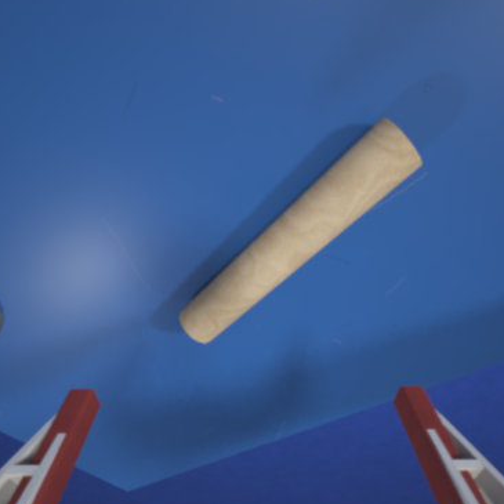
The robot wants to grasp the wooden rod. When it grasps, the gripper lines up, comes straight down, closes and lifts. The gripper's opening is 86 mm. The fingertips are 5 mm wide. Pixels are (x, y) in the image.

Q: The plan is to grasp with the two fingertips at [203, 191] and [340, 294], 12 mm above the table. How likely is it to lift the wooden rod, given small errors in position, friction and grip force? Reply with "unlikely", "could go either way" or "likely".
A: likely
